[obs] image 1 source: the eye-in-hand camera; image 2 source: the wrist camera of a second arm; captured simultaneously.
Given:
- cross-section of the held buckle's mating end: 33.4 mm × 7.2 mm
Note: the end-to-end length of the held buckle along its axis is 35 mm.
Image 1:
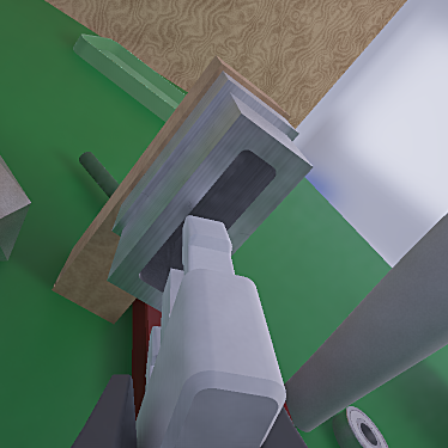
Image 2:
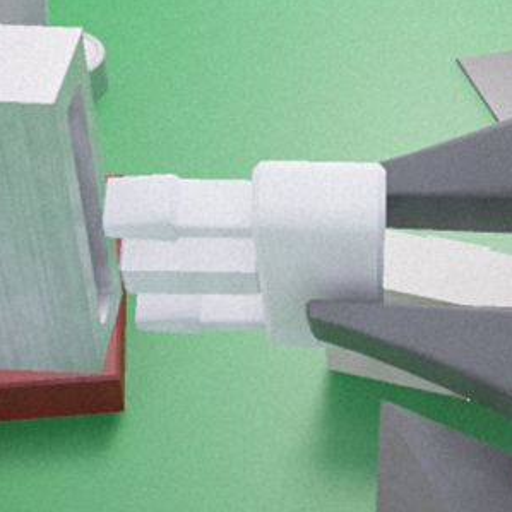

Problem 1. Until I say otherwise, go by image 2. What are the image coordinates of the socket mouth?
[91, 208]
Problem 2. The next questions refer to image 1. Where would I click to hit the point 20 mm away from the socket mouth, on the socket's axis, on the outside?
[209, 300]
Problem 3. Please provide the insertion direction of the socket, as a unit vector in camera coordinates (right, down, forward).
[0.00, -0.35, 0.94]
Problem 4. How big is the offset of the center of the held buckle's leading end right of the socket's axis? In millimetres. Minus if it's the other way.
-3.9
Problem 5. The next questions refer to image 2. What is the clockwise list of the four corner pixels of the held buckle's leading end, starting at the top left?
[108, 176], [142, 287], [138, 331], [102, 225]
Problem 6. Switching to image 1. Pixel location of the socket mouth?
[203, 227]
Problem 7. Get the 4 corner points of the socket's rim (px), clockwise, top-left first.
[245, 146], [279, 171], [168, 296], [136, 277]
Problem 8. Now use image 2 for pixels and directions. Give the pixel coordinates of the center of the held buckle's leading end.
[124, 258]
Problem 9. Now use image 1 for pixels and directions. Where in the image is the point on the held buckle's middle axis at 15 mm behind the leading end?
[186, 347]
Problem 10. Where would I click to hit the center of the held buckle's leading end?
[184, 284]
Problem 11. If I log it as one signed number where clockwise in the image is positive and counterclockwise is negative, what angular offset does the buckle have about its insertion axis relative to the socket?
-21.3°
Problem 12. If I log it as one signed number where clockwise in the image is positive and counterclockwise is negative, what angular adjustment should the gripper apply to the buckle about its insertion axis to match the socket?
21.3°
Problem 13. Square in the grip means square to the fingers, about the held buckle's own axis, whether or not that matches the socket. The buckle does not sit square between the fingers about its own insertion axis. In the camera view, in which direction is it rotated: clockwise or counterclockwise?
Clockwise
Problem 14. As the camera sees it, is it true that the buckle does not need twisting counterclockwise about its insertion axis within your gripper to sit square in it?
No
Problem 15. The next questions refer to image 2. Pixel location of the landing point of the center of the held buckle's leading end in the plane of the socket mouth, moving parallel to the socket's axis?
[107, 258]
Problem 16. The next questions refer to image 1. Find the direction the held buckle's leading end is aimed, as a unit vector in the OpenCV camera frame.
[-0.03, -0.37, 0.93]
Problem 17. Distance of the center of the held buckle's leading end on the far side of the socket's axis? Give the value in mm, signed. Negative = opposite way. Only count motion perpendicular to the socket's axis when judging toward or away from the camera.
+11.2
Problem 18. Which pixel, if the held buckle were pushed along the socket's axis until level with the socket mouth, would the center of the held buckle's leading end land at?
[184, 276]
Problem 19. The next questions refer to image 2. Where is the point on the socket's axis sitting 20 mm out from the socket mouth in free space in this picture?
[247, 215]
